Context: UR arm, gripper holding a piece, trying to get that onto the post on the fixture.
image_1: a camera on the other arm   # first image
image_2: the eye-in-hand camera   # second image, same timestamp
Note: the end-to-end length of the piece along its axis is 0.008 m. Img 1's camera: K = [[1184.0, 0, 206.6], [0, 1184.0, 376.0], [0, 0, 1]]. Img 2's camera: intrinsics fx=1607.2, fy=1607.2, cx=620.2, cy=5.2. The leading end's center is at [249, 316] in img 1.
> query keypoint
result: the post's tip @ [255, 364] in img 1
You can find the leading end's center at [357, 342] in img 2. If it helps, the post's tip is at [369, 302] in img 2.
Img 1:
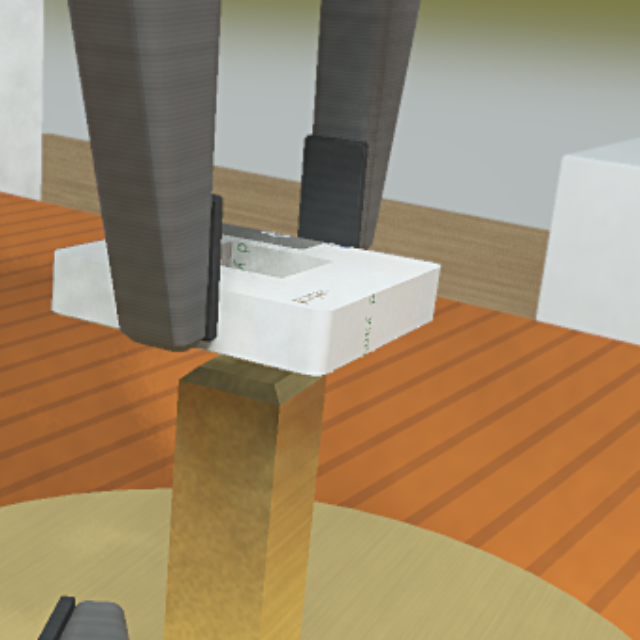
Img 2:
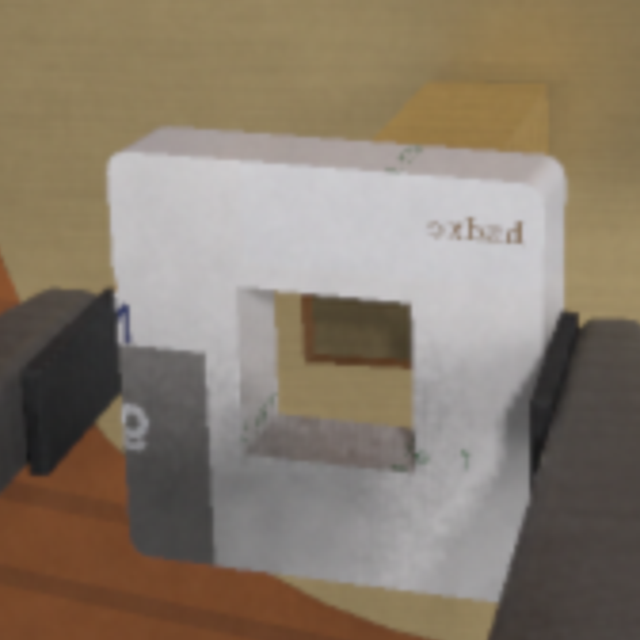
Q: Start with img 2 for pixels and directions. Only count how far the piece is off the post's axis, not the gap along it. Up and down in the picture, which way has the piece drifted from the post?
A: Down
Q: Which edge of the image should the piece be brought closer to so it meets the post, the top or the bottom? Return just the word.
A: top
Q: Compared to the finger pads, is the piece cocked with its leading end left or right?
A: Right
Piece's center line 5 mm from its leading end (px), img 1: [253, 281]
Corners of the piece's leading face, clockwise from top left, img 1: [45, 311], [199, 269], [436, 319], [319, 379]
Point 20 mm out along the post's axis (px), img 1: [266, 228]
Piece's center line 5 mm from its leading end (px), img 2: [338, 364]
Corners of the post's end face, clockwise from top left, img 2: [309, 243], [425, 248], [429, 360], [315, 354]
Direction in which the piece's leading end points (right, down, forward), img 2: [0.19, -0.22, 0.96]
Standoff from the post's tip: 7.3 mm
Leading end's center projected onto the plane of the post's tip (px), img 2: [379, 312]
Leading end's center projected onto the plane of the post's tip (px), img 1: [246, 364]
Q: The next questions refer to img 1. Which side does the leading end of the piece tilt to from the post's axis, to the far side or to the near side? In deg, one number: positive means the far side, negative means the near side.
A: -2.5
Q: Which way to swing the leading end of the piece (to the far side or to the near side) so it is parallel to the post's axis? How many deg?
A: 2.5° to the far side
